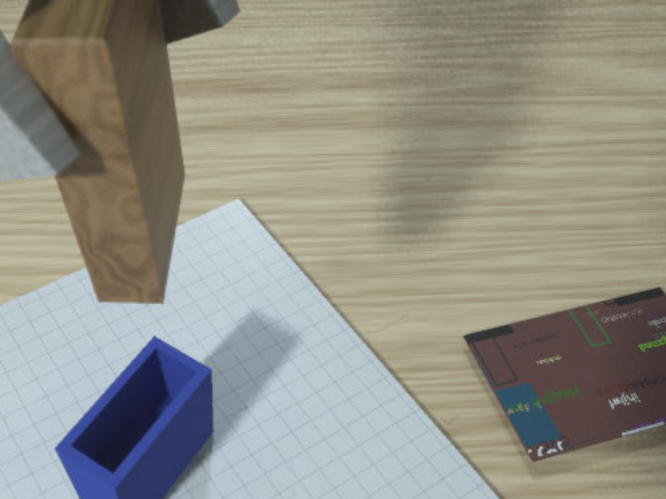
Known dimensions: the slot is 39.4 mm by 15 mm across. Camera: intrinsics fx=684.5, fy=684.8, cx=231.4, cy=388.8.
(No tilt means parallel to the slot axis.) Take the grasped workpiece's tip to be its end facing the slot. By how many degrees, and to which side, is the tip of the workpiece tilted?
3° to the right

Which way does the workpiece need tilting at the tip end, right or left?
Left

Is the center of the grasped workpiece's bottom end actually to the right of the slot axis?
yes

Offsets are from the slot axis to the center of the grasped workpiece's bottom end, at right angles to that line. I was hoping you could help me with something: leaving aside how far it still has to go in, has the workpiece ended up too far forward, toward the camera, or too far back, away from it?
back

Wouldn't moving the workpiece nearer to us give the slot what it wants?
Yes

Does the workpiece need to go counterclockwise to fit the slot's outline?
No

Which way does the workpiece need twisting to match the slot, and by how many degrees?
Clockwise, 29°

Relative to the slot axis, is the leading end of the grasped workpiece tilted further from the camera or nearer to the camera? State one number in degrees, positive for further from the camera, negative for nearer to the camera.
-3

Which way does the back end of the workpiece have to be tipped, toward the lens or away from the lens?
Toward the lens

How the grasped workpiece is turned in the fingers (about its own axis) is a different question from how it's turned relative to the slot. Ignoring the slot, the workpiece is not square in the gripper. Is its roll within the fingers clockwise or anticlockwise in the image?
Anticlockwise

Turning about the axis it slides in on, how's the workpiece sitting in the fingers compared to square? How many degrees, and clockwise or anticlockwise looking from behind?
29 degrees anticlockwise

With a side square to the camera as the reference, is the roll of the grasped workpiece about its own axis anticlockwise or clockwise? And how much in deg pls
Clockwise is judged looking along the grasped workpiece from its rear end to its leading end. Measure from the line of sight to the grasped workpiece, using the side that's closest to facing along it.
clockwise, 18 deg
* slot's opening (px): [135, 407]
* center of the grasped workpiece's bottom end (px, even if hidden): [144, 236]
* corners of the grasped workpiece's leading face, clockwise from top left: [130, 177], [182, 178], [161, 303], [102, 301]
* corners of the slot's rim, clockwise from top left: [156, 347], [196, 371], [113, 473], [70, 445]
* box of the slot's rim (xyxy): [70, 347, 196, 473]
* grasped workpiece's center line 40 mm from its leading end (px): [105, 62]
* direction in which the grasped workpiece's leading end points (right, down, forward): [0.05, 0.53, 0.85]

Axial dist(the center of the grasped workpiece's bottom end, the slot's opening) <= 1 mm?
no
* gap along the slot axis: 61.8 mm
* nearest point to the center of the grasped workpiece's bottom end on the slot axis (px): [102, 265]
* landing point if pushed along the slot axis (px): [165, 383]
